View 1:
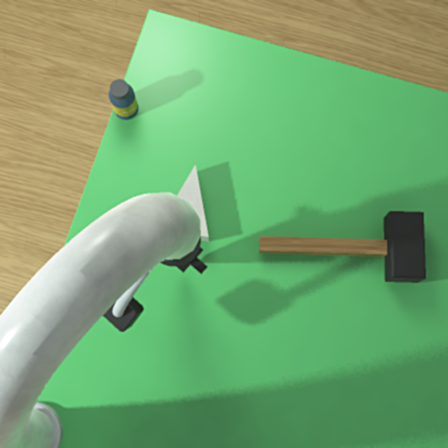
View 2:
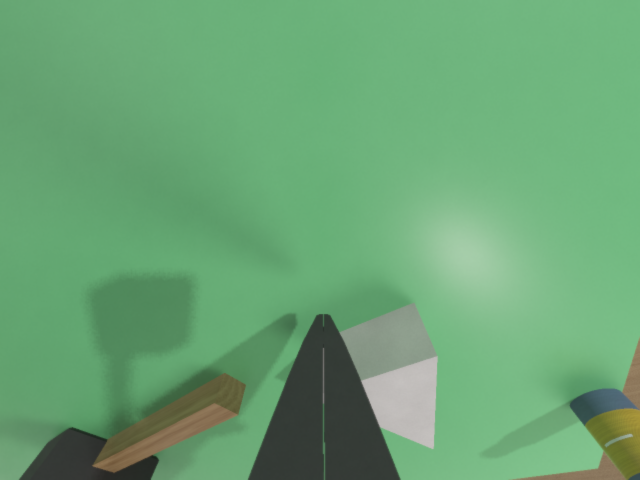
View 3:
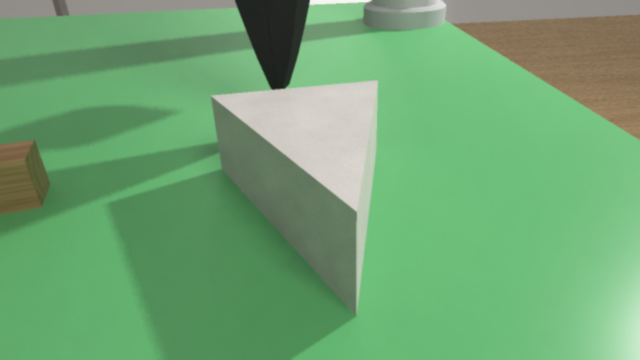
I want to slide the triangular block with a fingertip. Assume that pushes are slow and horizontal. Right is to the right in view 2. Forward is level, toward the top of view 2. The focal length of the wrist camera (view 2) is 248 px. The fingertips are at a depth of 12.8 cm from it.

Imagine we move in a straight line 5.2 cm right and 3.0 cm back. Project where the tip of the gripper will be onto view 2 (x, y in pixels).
(413, 355)

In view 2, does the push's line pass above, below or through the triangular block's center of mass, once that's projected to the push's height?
Above it

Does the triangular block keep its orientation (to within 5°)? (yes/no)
no
